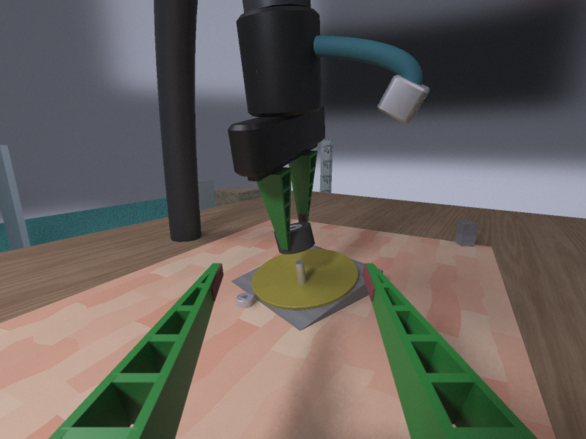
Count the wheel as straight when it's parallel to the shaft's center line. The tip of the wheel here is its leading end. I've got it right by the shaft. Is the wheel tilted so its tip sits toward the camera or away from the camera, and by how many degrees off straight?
Tip toward the camera, 9.1°
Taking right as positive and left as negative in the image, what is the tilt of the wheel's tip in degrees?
5.8°
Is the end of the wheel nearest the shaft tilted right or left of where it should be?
right
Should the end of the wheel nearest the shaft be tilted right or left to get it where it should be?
left
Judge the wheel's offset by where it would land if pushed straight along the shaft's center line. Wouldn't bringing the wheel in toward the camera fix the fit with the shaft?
Yes
